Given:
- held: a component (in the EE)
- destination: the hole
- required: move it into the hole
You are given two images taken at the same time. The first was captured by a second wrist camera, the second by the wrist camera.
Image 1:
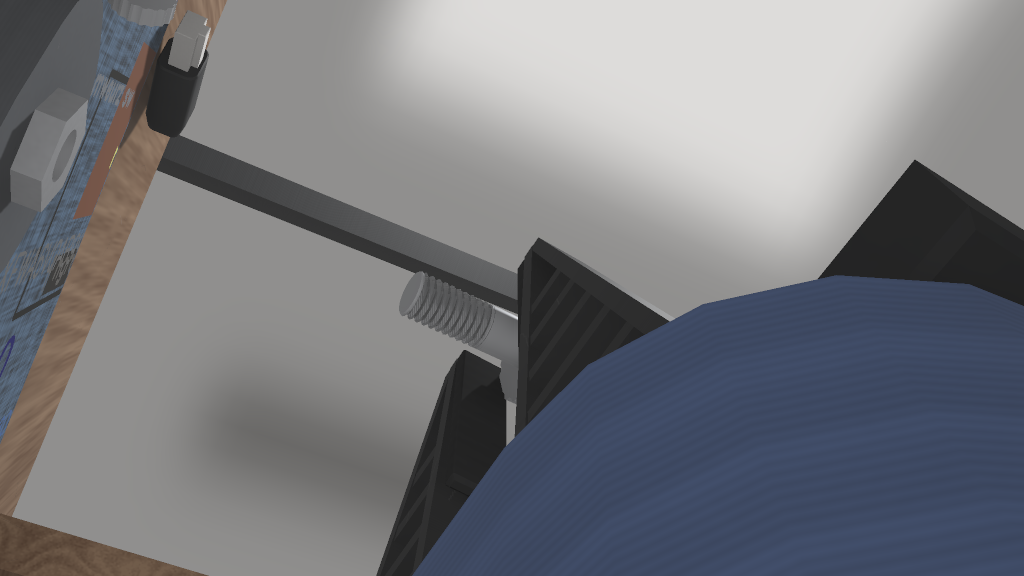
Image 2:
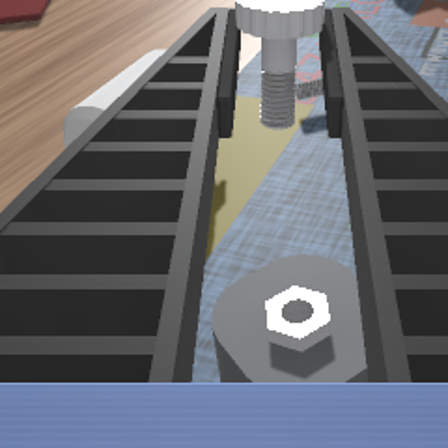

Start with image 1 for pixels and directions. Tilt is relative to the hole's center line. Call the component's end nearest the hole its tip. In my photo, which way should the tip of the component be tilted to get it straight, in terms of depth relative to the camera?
Away from the camera

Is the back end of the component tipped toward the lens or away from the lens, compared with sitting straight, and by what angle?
Away from the lens, 8°

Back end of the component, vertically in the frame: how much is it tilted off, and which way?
3°, down

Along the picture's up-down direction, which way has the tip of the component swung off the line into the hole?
Upward

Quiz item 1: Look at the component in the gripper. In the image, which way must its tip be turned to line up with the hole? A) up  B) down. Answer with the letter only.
B
